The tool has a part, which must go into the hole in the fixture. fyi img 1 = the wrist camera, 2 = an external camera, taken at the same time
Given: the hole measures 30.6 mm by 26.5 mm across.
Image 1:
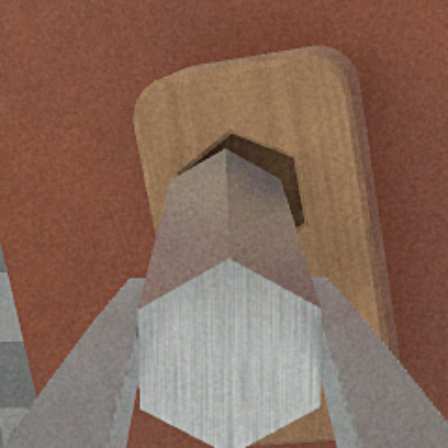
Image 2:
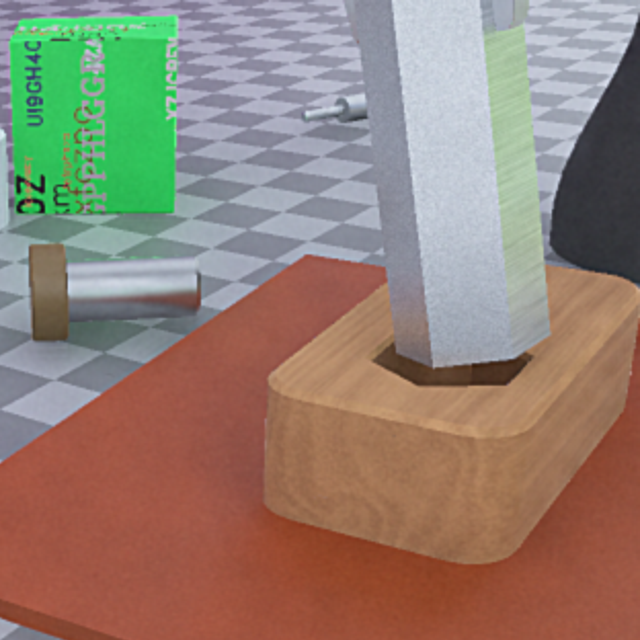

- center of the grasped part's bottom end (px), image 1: (225,210)
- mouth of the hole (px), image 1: (242,198)
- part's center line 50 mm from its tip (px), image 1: (227,276)
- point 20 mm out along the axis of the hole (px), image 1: (225,221)
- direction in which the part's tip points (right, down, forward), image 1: [-0.01, -0.22, 0.98]
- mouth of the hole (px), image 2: (449,357)
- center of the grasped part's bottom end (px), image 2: (472,343)
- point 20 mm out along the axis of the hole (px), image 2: (459,260)
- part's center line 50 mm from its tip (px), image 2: (445,86)
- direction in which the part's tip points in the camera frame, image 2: [0.20, 0.92, 0.33]
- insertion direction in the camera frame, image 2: [0.04, 0.89, 0.46]
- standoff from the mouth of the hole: 2.9 mm
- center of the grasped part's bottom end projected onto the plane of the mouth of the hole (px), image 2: (470,357)
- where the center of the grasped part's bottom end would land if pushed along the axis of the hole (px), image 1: (228,207)
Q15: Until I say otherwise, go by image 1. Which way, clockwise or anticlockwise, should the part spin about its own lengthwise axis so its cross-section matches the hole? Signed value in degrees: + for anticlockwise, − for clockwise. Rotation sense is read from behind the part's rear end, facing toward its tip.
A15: 10
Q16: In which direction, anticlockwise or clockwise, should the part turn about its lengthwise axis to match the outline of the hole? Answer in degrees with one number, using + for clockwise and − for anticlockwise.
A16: -10
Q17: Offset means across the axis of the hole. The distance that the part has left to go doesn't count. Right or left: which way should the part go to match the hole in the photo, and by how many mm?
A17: Right, 3.4 mm
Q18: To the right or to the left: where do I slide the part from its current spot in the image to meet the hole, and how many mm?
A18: To the right, 3.4 mm
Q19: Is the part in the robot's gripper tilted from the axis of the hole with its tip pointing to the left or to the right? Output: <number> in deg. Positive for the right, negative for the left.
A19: -12
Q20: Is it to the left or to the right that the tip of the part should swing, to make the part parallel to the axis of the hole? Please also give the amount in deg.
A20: right, 12 deg
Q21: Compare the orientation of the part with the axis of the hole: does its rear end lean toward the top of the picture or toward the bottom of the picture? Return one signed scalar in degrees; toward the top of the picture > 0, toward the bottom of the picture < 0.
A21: 1
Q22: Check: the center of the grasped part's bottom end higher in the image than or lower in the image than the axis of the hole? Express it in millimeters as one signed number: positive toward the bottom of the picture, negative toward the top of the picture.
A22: 2.3
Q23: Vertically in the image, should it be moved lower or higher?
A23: Higher
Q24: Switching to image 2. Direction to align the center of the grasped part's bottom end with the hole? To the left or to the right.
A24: left
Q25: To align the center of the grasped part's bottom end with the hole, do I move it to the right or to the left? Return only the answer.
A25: left
